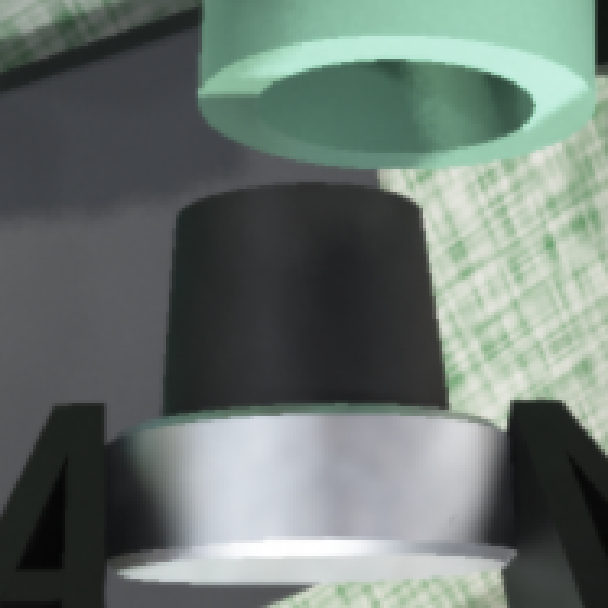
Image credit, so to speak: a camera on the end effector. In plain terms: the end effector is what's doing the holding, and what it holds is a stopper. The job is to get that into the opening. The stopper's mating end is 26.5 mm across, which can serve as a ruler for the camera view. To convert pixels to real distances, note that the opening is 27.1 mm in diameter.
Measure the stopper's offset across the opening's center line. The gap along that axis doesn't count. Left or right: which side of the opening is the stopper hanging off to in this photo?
left
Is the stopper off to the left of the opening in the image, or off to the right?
It's off to the left.
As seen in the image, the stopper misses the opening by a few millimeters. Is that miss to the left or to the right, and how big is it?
To the left, 9 mm
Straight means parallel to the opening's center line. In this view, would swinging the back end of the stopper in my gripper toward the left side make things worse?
No
